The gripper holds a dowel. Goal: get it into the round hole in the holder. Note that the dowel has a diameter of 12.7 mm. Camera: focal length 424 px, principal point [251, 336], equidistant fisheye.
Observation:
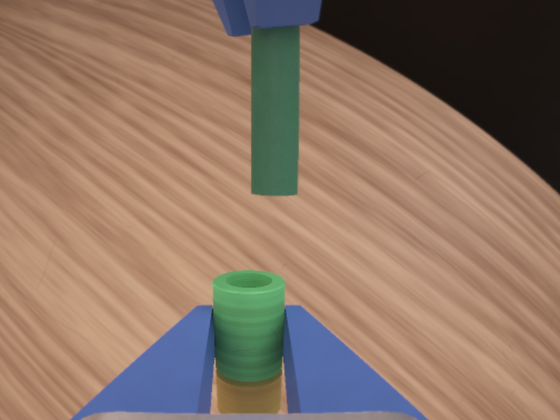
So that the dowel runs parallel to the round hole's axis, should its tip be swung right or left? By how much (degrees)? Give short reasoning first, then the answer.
Tip at [274, 193]
30 mm back along its center line: [275, 84]
If it were straight, that would be at [275, 84]
The difference has a component of 0.0 px right
At about 3.83 px/mm, that's 0.0 / 3.83 = 0.0 mm
Its back end leans asin(0.0 / 30) = 0° that way
=> 0°
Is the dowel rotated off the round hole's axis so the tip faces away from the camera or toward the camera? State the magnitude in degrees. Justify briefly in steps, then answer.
If it were straight, the dowel would be seen about 84° from end-on
It's seen about 84° from end-on
Its back end leans 84 - 84 = 0°
=> 0°
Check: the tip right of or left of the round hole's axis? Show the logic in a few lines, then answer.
Tip at [274, 193], round hole at [248, 280]
Gap along the axis ≈ 24.5 mm
Pushed straight in, it lands at [272, 278]
Its miss has a component of 24.0 px right
Scale that way ≈ 3.51 px/mm
Offset = 24.0 / 3.51 = 6.8 mm
=> right
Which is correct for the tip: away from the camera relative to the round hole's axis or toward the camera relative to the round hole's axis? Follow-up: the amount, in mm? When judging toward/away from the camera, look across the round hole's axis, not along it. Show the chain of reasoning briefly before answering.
Tip at [274, 193], round hole at [248, 280]
Gap along the axis ≈ 24.5 mm
Pushed straight in, it lands at [272, 278]
Its miss has a component of 1.6 px away from the camera
Scale that way ≈ 1.07 px/mm
Offset = 1.6 / 1.07 = 1.5 mm
=> away, 1.5 mm
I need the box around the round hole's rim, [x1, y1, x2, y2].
[225, 273, 272, 287]
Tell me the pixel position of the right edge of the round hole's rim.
[272, 280]
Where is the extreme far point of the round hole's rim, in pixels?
[249, 273]
